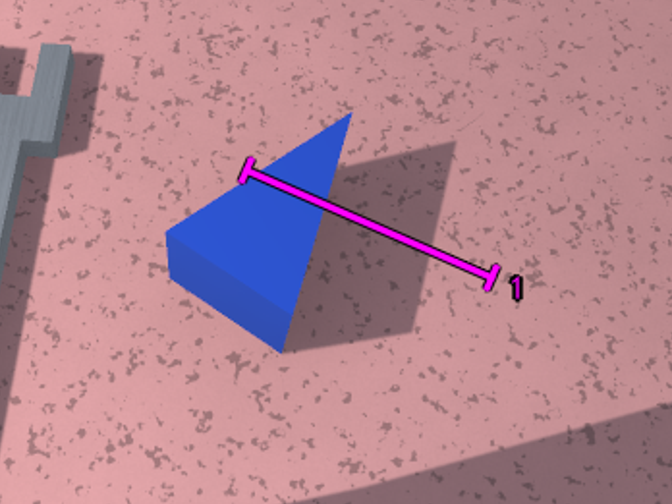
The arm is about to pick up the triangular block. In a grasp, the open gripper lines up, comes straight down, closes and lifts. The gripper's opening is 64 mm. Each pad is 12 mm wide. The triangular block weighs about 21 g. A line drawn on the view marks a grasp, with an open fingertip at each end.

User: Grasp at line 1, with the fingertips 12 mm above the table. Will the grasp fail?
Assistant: No
